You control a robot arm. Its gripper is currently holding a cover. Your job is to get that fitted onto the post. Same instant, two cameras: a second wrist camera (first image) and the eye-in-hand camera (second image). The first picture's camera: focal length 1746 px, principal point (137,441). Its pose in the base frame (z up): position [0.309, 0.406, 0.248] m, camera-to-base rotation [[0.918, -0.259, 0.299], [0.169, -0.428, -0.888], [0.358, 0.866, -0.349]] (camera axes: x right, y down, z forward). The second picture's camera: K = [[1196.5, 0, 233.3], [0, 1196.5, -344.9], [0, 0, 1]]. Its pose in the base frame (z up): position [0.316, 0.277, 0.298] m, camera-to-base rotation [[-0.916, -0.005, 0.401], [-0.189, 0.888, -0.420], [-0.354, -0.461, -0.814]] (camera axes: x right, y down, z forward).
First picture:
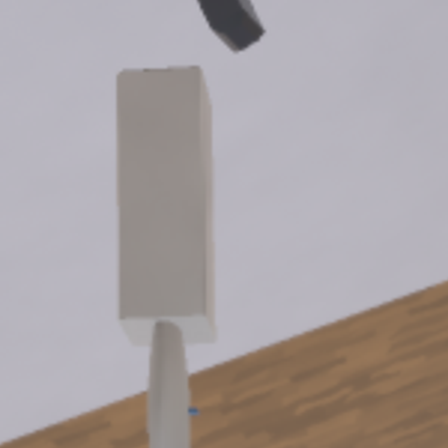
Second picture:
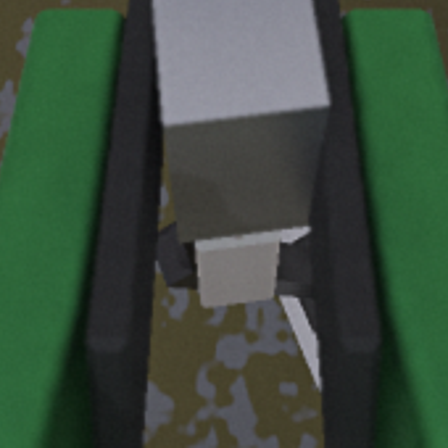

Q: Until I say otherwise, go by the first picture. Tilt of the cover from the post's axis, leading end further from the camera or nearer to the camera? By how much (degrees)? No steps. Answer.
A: 5° nearer

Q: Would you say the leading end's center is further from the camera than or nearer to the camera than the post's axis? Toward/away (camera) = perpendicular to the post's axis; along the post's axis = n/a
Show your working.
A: The first picture: leading end at (165,88), post at (242,38)
The second picture: leading end at (232,253), post at (167,253)
Let g be the gap along the axis, d the offset away from the first picture's camera, and s the offset to the right in the first picture
s ≈ -8.2 mm
In the first picture it looks 0.8 mm out along the axis: 0.86 g + 0.51 d + 0.01 s = 0.8
In the second picture it looks -0.8 mm across the axis (down is positive): -0.93 d + 0.37 s = -0.8
Solving: g = 2.5 mm, d = -2.4 mm
=> Nearer

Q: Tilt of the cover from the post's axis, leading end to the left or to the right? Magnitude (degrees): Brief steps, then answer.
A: Leading end at (165,88)
30 mm back along its center line: (169,411)
If it were straight, that would be at (294,370)
The difference has a component of 133.2 px to the left
At about 11.62 px/mm, that's 133.2 / 11.62 = 11.5 mm
Its tail end leans asin(11.5 / 30) = 23° that way, so its leading end points to the right
=> 23° right

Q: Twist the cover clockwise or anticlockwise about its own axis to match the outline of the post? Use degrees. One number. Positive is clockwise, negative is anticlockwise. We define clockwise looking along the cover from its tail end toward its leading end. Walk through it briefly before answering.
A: Across its leading end, its midline runs from (123,91) to (207,85)
Matched to the post, that would run from (127,95) to (204,81)
So it's rolled about 17° clockwise
=> -17

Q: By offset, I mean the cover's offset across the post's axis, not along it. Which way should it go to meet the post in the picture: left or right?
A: Right

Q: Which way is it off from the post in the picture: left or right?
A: Left

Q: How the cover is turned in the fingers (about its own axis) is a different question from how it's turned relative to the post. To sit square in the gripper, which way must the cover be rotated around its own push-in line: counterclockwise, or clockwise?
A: It must be rotated clockwise, by 7 degrees.
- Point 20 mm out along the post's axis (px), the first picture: (328,216)
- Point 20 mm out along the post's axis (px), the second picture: (85,242)
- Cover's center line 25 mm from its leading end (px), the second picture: (232,181)
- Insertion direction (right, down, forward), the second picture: [0.35, 0.46, 0.81]
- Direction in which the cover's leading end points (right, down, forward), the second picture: [0.00, 0.64, 0.77]
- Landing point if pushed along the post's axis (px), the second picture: (240,254)
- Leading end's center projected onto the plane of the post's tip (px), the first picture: (154,66)
